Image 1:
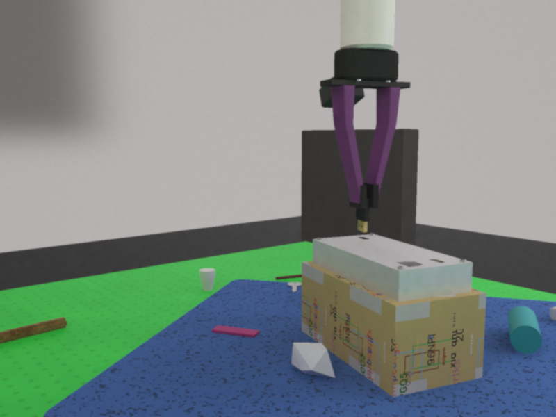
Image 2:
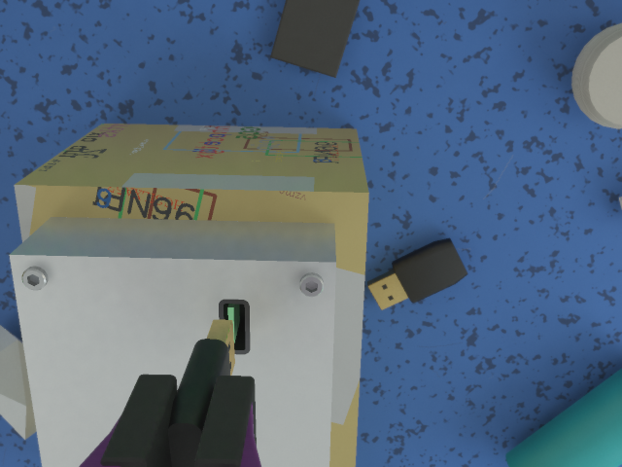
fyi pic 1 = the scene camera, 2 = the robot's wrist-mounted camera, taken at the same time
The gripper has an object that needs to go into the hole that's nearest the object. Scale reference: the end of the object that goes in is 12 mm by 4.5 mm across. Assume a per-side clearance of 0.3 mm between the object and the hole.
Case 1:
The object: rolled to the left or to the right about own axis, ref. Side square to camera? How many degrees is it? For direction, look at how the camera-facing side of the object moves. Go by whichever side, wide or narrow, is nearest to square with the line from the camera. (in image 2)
Left, 18°
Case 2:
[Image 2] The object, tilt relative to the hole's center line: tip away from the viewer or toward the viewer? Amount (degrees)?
Toward, 5°
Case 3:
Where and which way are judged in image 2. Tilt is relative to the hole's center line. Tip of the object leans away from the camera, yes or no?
No
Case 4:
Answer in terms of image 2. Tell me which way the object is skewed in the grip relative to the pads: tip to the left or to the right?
Right
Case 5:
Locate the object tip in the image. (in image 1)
x=362, y=230
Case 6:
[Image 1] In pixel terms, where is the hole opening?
x=363, y=238
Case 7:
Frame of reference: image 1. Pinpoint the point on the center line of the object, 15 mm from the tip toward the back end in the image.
x=362, y=217
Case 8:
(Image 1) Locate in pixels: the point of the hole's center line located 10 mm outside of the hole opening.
x=363, y=228
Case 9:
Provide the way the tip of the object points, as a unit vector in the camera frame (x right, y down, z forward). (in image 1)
[0.02, 0.97, 0.23]
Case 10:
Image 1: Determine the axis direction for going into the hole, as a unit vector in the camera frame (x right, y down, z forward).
[0.00, 0.99, 0.14]
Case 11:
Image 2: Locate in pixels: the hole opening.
x=234, y=327
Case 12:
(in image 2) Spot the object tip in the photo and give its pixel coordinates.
x=224, y=341
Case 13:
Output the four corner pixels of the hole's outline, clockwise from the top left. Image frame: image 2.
x=223, y=303, x=244, y=303, x=245, y=350, x=224, y=349
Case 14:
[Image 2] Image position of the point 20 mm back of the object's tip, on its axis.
x=206, y=398
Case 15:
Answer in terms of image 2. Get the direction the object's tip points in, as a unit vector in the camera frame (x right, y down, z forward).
[0.07, -0.44, 0.90]
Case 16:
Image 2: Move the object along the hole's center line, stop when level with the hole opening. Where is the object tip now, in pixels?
x=228, y=324
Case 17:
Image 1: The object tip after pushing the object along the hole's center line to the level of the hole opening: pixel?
x=362, y=238
